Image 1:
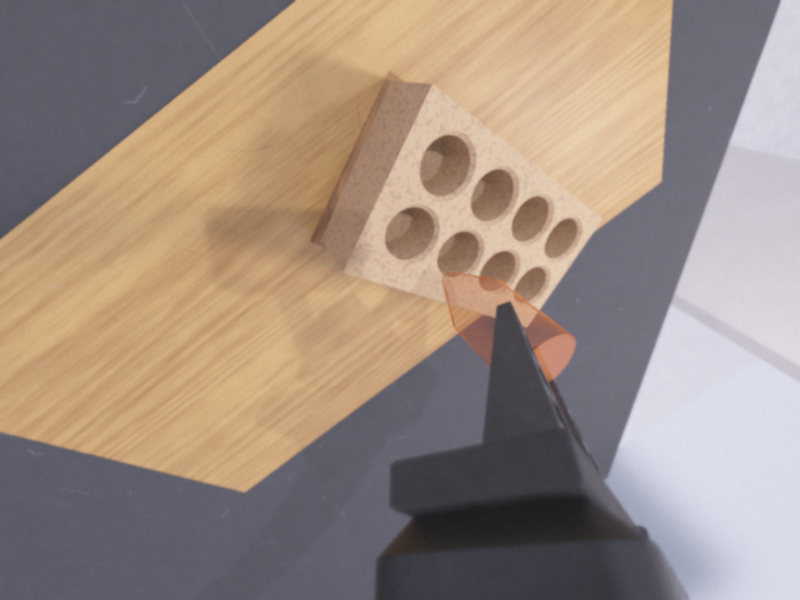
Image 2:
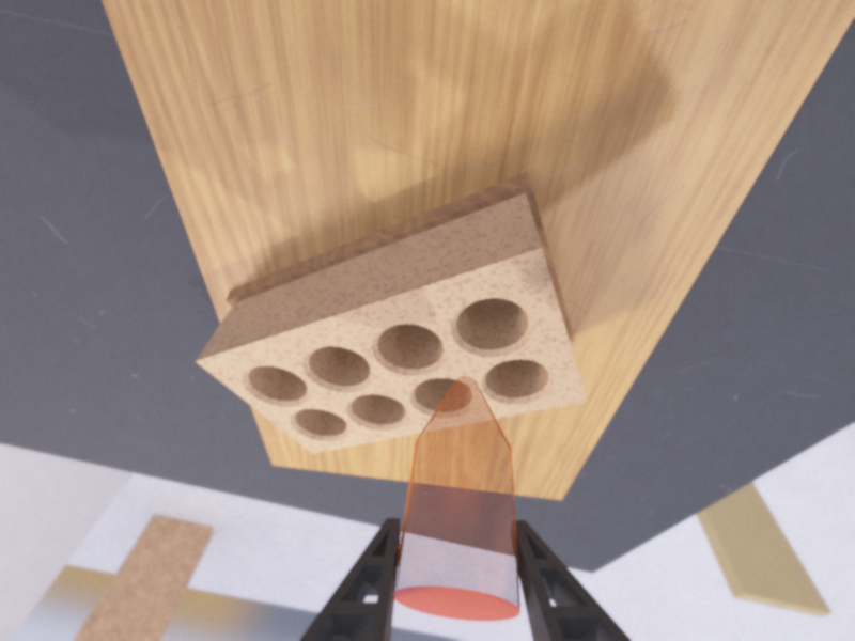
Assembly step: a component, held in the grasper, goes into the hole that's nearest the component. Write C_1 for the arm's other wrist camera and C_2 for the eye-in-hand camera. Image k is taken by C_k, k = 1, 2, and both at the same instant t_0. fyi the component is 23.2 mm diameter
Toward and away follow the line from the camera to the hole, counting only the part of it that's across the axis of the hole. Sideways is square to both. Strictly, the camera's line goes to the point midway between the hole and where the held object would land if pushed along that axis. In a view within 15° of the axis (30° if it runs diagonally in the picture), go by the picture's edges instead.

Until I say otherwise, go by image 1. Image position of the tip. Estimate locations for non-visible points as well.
(447, 277)

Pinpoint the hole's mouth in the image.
(412, 235)

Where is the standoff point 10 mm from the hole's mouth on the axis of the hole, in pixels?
(423, 244)

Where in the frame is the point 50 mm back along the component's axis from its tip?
(540, 363)

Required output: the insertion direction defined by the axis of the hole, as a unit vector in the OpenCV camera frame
[-0.43, -0.50, 0.75]

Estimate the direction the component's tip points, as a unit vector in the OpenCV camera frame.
[-0.45, -0.54, 0.71]

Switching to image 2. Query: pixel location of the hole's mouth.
(492, 329)

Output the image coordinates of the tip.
(465, 382)

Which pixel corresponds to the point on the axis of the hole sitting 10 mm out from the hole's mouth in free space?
(494, 351)

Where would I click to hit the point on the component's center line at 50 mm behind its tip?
(455, 596)

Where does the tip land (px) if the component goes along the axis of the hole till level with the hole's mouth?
(464, 323)

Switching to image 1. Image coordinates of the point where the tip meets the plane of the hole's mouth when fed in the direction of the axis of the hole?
(418, 252)

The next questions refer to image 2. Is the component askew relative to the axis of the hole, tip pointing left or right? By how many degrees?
Right, 3°

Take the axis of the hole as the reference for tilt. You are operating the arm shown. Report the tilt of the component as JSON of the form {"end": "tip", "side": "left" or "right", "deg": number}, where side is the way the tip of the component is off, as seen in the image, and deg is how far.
{"end": "tip", "side": "right", "deg": 3}

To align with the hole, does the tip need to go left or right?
Right

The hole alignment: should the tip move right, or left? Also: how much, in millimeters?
Right, 8.9 mm

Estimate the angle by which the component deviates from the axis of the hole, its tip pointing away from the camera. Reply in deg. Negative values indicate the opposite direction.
1

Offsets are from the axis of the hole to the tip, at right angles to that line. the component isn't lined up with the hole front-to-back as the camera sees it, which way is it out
forward, toward the camera

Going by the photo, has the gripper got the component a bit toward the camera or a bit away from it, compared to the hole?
A bit toward the camera, 3.3 mm.
